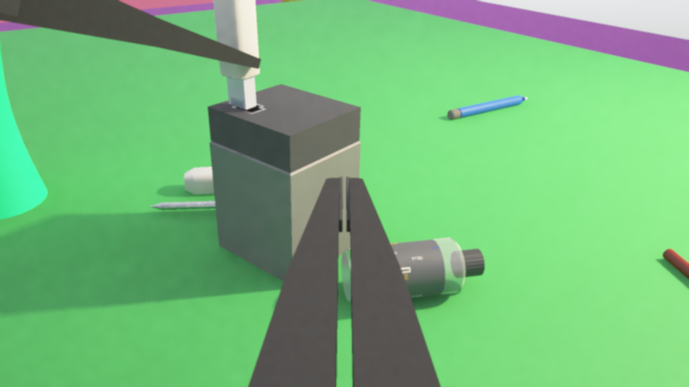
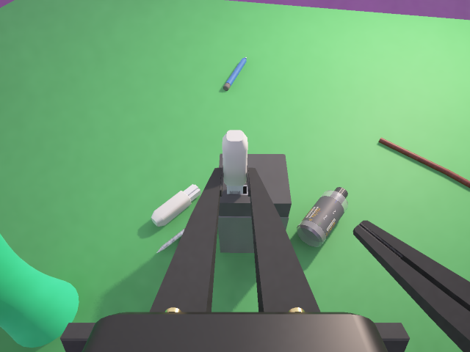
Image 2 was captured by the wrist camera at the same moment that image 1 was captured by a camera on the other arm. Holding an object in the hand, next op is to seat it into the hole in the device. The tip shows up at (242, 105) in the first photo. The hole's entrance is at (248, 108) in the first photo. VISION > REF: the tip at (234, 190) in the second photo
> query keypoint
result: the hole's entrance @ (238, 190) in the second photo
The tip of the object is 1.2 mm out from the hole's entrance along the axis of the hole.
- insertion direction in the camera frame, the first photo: [-0.03, 0.88, 0.47]
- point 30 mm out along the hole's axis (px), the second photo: (238, 162)
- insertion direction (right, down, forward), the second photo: [0.01, 0.65, 0.76]
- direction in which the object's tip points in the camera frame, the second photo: [0.00, 0.62, 0.78]
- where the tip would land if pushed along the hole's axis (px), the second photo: (235, 191)
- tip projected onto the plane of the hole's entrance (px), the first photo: (242, 107)
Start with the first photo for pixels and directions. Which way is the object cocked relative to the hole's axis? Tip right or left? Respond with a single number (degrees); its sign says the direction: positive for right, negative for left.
1
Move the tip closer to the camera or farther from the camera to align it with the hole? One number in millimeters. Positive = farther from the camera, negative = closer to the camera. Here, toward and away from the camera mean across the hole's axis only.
-1.0
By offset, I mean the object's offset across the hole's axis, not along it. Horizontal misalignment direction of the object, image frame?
left
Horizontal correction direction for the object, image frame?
right
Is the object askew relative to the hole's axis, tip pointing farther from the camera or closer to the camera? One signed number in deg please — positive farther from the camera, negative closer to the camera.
1
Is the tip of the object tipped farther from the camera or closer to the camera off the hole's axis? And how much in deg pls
farther, 1°
